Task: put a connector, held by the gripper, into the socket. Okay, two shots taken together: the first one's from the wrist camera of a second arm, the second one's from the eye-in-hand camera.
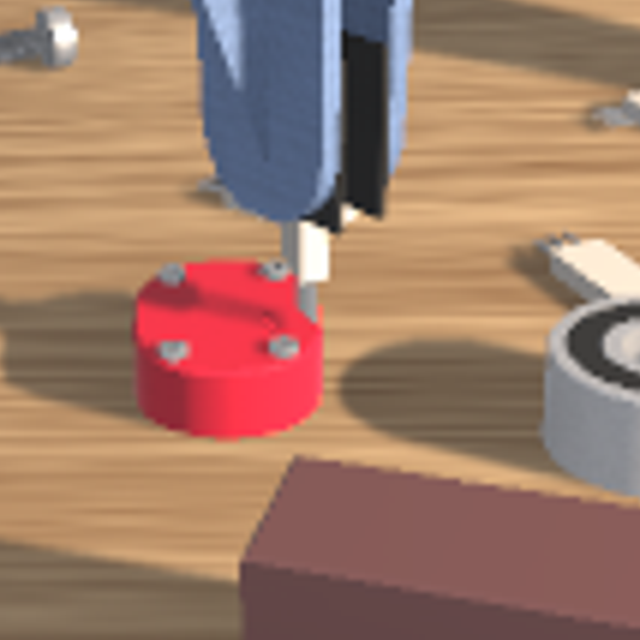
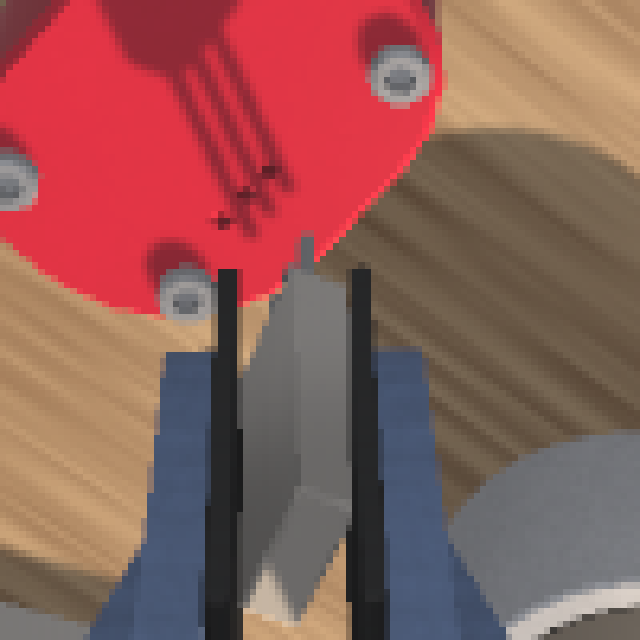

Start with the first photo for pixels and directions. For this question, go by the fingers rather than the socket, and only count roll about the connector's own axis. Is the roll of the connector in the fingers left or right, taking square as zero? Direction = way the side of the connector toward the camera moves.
left
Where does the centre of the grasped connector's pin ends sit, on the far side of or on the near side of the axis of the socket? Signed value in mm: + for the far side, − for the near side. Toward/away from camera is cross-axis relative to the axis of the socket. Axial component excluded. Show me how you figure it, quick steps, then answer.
The first photo: tip at [307, 315], socket at [268, 320]
The second photo: tip at [290, 269], socket at [245, 196]
Let g be the gap along the axis, d the offset away from the first photo's camera, and s the offset to the right in the first photo
s ≈ 5.2 mm
In the first photo it looks 0.7 mm out along the axis: 0.88 g + 0.47 d = 0.7
In the second photo it looks 4.4 mm out along the axis: 0.62 g - 0.62 d + 0.48 s = 4.4
Solving: g = 1.6 mm, d = -1.5 mm
Final answer: -1.5
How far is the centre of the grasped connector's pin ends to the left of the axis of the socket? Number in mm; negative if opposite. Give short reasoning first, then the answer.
Tip at [307, 315], socket at [268, 320]
Gap along the axis ≈ 1.6 mm
Pushed straight in, it lands at [307, 325]
Its miss has a component of 38.7 px right
Scale that way ≈ 7.41 px/mm
Offset = 38.7 / 7.41 = 5.2 mm
Final answer: -5.2
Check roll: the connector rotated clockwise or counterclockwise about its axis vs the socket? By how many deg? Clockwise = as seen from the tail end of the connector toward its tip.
15° counterclockwise
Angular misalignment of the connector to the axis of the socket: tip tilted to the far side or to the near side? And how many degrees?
5° to the near side
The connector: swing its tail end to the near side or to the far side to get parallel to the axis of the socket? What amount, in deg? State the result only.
5° to the near side
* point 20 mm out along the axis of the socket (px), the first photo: [267, 187]
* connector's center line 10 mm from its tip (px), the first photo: [304, 246]
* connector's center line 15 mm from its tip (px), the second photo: [294, 420]
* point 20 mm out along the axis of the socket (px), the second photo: [231, 421]
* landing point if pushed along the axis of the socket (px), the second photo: [291, 253]
